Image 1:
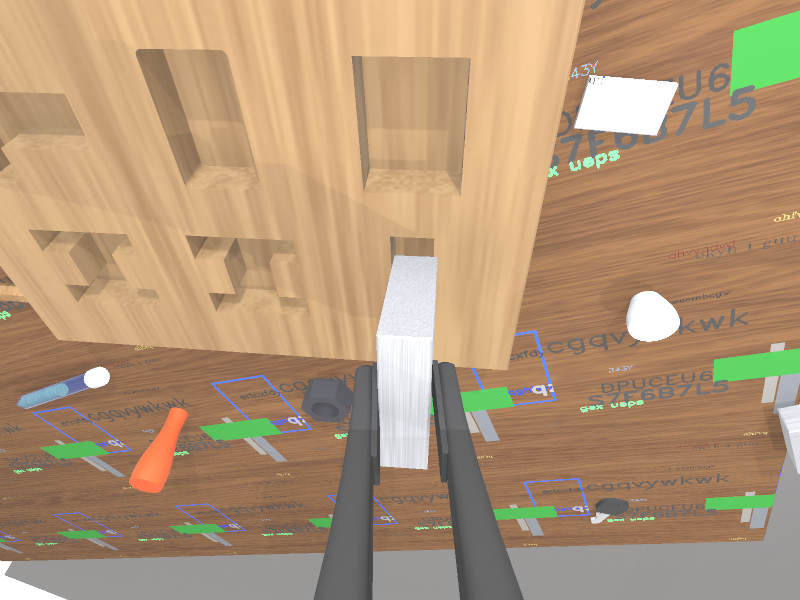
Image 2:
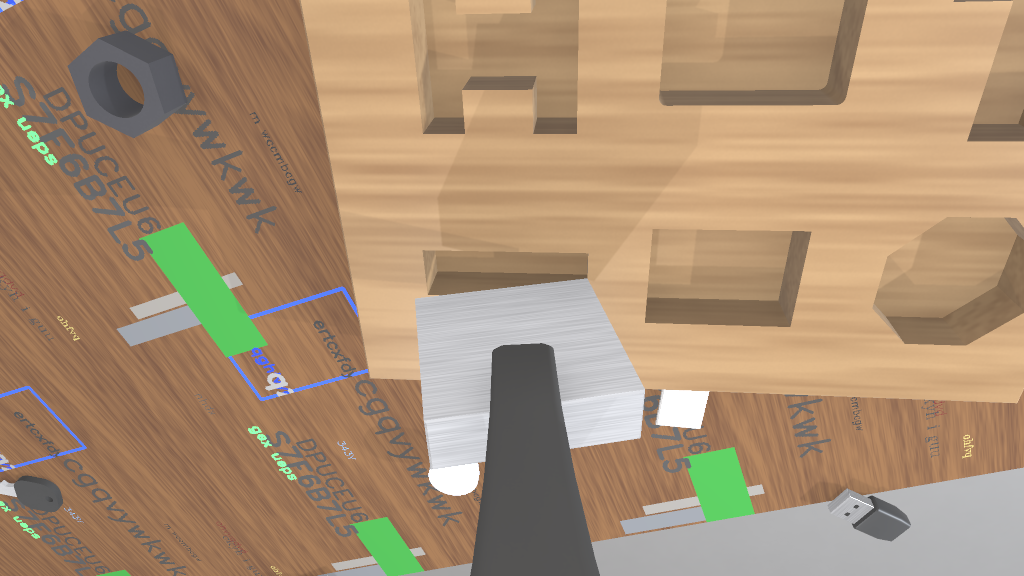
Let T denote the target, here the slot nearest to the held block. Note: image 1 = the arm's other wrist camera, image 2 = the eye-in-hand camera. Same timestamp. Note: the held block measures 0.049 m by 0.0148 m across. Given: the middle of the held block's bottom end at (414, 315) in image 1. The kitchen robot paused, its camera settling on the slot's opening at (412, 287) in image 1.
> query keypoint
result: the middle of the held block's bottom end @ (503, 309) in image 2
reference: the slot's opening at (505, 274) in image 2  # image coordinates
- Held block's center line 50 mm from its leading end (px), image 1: (403, 408)
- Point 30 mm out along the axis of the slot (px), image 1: (405, 346)
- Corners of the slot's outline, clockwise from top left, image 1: (389, 236), (434, 238), (431, 331), (394, 328)
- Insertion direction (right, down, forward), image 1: [0.10, -0.71, 0.70]
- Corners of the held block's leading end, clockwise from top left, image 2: (416, 298), (585, 279), (584, 318), (422, 339)
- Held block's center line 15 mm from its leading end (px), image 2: (511, 339)
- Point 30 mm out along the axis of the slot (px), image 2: (492, 330)
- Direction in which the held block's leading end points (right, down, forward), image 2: [-0.17, -0.51, 0.84]
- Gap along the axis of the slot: 16 mm
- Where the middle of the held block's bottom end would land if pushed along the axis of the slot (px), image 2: (509, 281)
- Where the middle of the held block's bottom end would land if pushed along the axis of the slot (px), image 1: (418, 286)
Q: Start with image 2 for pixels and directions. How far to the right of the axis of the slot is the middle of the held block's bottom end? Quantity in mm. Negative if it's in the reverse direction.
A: 2
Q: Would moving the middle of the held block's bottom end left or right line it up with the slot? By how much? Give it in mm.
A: Left, 2 mm
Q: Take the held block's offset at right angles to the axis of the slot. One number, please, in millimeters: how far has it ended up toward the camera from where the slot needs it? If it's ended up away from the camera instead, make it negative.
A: -2 mm
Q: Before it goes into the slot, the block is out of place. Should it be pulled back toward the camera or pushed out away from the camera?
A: Pulled back
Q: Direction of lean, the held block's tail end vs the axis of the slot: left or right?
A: Right
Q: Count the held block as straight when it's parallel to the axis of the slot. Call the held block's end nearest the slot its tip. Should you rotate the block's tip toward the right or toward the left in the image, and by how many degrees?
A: Toward the right, 15.2°
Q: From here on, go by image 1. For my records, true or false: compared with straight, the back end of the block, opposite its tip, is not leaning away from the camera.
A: True
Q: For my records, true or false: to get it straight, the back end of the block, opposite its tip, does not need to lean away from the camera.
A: False
